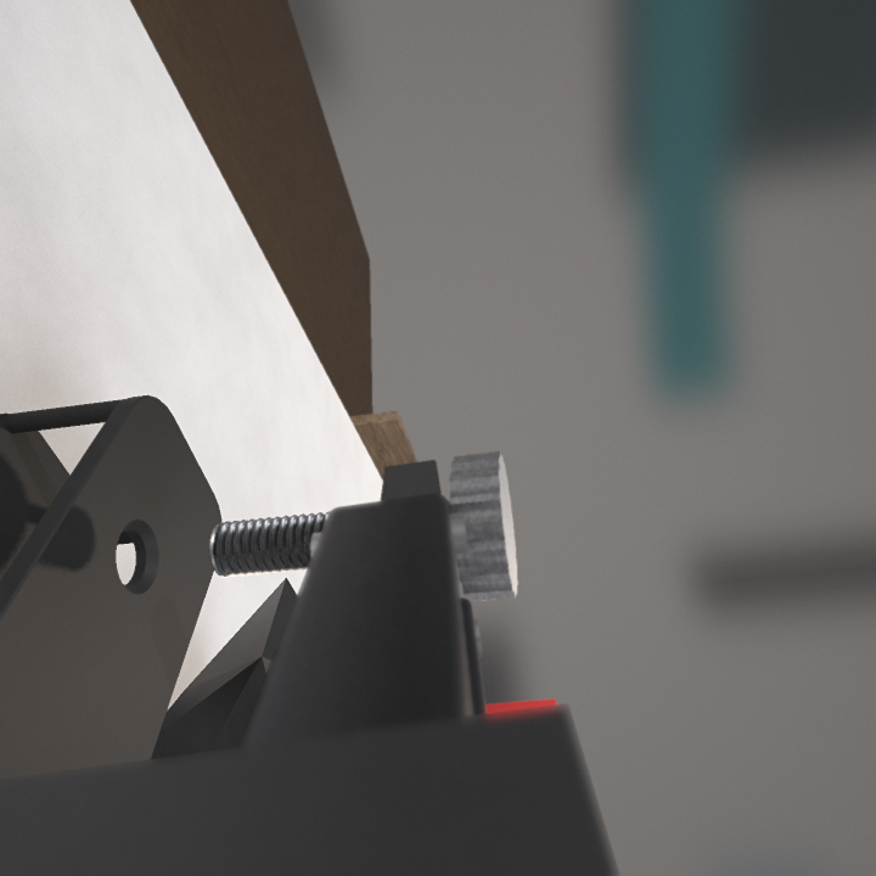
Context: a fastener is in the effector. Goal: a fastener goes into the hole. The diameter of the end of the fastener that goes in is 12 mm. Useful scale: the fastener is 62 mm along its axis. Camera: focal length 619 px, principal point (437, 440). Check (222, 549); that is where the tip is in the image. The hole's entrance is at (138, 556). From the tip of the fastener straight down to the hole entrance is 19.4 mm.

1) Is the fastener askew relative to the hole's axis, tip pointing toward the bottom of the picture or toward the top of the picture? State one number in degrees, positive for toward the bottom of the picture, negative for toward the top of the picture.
-1

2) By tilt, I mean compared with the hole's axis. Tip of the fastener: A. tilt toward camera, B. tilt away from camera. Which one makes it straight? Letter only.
A

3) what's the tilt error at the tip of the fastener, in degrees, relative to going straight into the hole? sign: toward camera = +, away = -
-5°

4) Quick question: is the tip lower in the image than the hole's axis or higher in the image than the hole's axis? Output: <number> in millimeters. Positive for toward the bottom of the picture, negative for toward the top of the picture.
+0.4

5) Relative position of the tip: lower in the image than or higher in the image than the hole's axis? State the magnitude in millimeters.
0.4 mm lower
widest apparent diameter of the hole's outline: 57 px
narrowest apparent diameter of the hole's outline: 32 px
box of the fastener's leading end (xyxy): [207, 522, 235, 576]
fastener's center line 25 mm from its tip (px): (332, 539)
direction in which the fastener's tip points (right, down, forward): [-0.98, 0.11, 0.17]
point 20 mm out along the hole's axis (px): (226, 547)
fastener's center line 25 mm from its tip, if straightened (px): (335, 537)
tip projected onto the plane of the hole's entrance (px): (136, 558)
